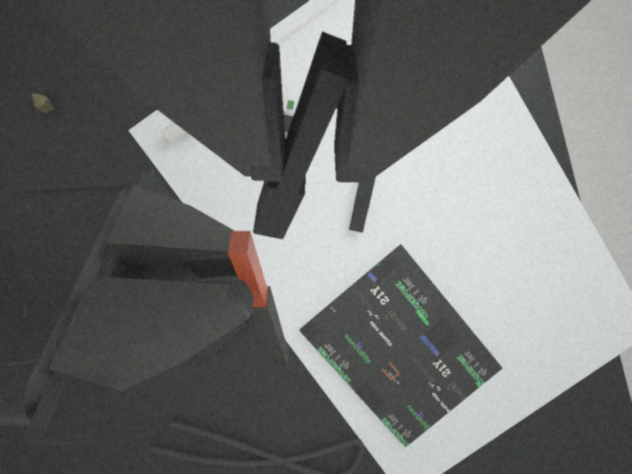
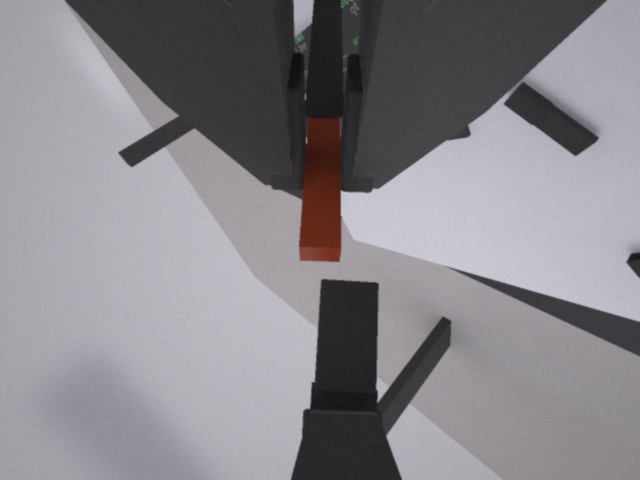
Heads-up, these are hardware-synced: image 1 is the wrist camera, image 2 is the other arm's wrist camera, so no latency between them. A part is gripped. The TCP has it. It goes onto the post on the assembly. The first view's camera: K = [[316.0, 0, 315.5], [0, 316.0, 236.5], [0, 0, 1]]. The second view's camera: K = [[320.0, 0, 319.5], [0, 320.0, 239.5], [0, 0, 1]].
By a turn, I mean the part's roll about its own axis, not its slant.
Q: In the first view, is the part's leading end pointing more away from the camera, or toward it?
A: Away
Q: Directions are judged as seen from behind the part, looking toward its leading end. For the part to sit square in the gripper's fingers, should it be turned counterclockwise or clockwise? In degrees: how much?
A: 1° counterclockwise
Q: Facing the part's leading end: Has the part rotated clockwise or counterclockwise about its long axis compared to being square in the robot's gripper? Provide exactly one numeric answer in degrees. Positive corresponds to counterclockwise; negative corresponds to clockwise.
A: 1
